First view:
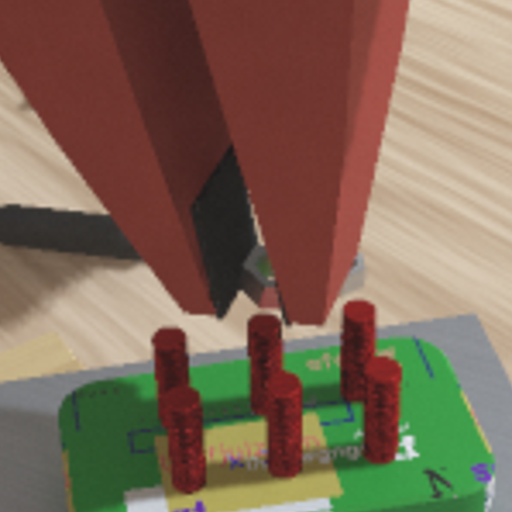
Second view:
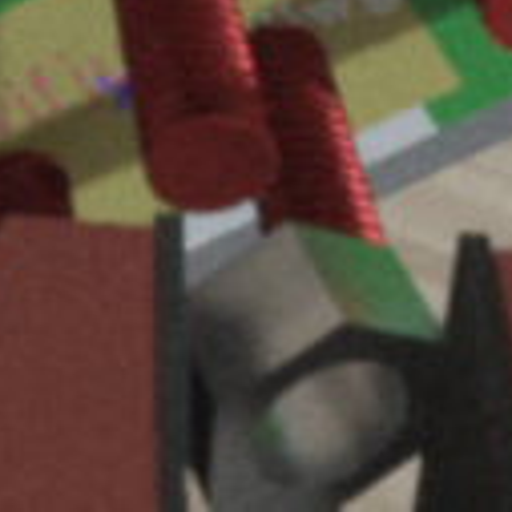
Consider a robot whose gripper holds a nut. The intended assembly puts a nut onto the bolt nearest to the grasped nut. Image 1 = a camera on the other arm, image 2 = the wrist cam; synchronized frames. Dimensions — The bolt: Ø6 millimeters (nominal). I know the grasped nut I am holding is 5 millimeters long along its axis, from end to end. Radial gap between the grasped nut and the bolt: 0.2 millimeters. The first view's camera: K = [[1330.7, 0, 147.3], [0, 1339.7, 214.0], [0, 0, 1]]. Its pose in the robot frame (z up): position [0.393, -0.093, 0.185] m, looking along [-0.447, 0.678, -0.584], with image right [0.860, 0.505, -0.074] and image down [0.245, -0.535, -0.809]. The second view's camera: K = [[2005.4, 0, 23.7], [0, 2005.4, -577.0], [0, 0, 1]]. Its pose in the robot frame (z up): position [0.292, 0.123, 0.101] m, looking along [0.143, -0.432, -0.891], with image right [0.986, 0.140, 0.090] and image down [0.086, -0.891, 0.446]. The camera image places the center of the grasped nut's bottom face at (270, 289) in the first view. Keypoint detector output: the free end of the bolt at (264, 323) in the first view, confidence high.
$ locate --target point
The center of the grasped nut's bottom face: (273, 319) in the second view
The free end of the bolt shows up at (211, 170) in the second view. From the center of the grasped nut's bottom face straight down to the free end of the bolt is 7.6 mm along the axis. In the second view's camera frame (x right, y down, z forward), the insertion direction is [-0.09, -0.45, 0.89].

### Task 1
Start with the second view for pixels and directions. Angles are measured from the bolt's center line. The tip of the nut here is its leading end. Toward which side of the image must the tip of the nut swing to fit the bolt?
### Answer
Right
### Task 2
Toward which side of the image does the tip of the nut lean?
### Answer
Left
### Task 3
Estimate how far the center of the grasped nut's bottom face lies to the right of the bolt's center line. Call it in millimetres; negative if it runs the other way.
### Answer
1.1
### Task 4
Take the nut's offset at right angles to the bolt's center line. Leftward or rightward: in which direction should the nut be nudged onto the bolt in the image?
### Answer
Leftward
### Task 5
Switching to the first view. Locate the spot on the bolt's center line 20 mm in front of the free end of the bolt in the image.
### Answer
(261, 226)
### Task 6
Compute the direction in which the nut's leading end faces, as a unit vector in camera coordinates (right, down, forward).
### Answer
[-0.14, 0.76, 0.63]
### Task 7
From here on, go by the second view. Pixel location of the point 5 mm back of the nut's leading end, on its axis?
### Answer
(329, 424)
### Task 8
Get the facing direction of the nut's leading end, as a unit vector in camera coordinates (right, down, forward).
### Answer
[-0.31, -0.41, 0.86]
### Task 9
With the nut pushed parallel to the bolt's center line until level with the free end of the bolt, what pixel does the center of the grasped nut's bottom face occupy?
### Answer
(238, 171)
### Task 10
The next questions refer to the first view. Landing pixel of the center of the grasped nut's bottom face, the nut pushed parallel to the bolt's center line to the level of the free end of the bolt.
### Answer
(271, 325)
